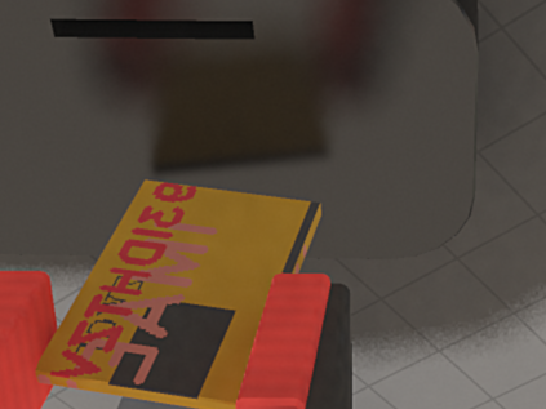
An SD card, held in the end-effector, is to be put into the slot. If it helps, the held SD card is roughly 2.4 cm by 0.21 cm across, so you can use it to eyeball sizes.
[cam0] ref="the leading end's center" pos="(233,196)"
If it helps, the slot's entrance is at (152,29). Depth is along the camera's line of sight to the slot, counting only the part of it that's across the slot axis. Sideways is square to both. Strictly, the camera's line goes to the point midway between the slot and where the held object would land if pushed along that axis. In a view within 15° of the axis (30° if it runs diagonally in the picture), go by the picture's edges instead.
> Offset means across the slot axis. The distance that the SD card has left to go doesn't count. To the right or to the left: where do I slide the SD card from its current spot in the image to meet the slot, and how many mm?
To the left, 15.7 mm
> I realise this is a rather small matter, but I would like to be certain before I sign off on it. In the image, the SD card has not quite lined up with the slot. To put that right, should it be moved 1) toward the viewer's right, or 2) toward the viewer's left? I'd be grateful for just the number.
2
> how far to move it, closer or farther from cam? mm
closer, 19.4 mm
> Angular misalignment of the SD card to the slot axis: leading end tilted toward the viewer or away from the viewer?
Toward
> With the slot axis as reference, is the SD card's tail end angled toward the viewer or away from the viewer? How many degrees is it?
6° away
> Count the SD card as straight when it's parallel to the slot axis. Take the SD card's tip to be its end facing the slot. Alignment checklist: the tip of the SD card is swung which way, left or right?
right
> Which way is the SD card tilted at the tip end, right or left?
Right
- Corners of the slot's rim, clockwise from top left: (49,18), (252,20), (255,39), (54,37)
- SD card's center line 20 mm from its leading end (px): (176,311)
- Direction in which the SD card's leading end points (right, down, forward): [0.19, -0.61, 0.77]
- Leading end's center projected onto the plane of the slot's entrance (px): (237,178)
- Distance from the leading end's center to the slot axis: 24.9 mm
